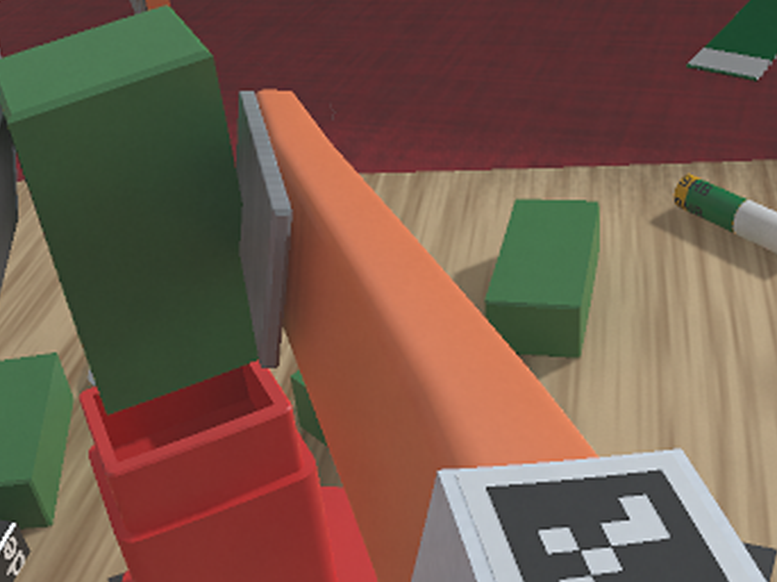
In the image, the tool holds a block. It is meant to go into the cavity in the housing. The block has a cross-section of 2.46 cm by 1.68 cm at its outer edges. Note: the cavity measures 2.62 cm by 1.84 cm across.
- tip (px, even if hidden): x=173, y=352
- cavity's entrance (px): x=180, y=400
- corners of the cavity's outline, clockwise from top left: x=92, y=395, x=236, y=343, x=274, y=404, x=117, y=462
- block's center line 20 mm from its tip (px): x=144, y=246
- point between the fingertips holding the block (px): x=125, y=156
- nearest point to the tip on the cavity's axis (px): x=156, y=319
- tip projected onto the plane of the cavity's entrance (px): x=197, y=434

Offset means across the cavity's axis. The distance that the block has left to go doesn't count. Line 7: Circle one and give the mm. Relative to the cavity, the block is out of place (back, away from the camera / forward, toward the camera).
Forward, toward the camera, 9.3 mm

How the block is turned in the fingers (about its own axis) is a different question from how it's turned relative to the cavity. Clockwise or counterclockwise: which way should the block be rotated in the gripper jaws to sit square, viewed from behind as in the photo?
Clockwise

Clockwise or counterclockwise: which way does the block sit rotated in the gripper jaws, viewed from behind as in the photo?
Counterclockwise

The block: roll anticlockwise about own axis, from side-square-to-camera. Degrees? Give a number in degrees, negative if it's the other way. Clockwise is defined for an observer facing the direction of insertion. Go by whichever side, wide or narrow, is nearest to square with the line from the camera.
+7

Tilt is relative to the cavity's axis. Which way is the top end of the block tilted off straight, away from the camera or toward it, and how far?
Toward the camera, 6 degrees

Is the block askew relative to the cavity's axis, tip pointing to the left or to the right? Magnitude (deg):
1° left
